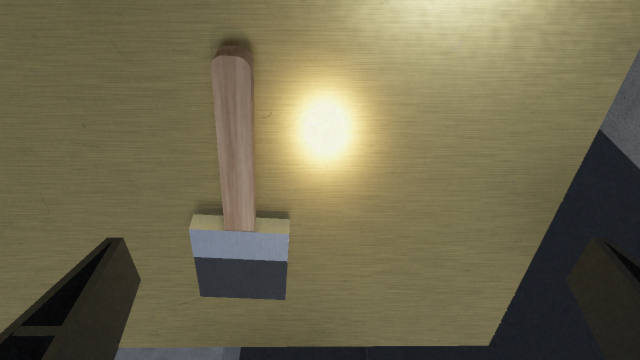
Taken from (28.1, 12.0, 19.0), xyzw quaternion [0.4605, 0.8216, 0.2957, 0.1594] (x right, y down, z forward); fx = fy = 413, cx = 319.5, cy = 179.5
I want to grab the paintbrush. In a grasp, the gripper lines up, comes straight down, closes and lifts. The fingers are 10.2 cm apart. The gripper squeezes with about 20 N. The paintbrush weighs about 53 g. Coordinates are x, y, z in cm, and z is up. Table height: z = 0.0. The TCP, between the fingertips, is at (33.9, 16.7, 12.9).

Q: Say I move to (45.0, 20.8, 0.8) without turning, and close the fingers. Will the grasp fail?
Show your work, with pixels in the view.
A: Open fingertips: (214, 229) and (375, 229)
Their height above the table: 0.8 cm
Way in: a finger hits the paintbrush at (205, 229).
Answer: Yes.

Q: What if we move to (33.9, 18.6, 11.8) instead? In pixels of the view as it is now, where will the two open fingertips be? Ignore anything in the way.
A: (220, 252) and (605, 252)

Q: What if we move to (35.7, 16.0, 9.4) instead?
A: (133, 196) and (460, 197)

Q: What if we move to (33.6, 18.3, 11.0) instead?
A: (218, 217) and (590, 217)
